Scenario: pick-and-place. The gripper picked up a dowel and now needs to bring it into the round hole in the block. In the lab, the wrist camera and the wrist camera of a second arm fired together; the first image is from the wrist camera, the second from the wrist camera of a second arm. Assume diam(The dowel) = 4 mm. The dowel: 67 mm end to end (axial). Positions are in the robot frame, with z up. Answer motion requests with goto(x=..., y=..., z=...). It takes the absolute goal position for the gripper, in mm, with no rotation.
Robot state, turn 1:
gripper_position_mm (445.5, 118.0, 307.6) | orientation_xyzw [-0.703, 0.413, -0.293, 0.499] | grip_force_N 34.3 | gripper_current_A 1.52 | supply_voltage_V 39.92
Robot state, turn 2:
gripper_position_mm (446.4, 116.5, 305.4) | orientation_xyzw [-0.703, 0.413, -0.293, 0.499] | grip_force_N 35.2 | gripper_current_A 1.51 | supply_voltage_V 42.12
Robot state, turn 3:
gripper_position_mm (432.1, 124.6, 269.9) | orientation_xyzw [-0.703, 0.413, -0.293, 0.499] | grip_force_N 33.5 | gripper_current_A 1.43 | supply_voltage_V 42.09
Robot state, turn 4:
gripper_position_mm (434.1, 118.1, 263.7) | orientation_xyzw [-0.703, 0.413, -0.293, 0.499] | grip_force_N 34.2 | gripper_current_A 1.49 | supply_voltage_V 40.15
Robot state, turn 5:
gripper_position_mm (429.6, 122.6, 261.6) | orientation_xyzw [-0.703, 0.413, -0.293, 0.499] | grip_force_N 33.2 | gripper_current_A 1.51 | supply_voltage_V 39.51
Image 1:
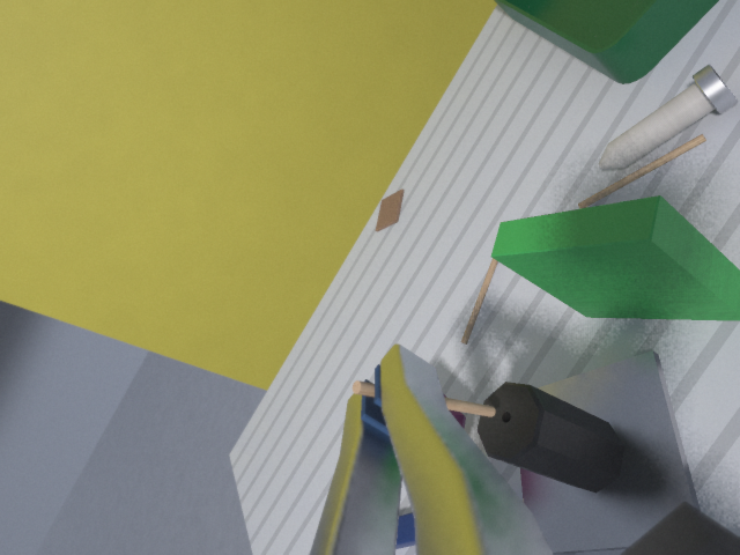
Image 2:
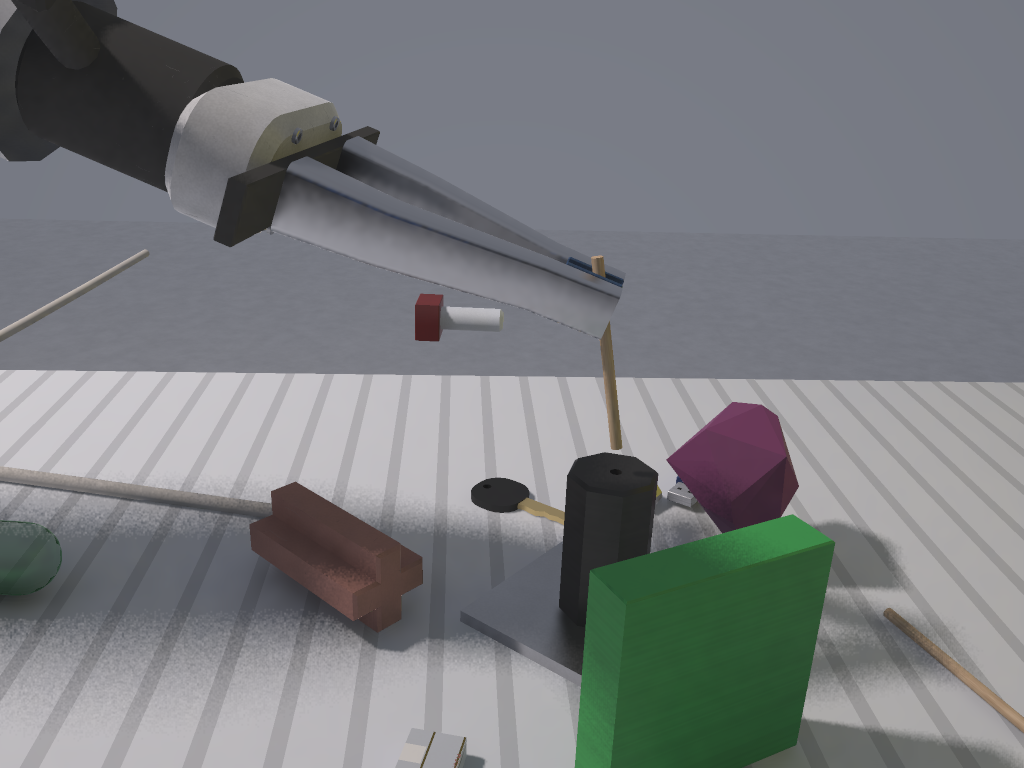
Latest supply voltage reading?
39.51 V
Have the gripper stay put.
goto(x=429.6, y=122.6, z=261.6)
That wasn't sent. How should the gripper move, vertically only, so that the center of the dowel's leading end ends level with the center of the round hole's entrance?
goto(x=429.6, y=122.6, z=252.2)
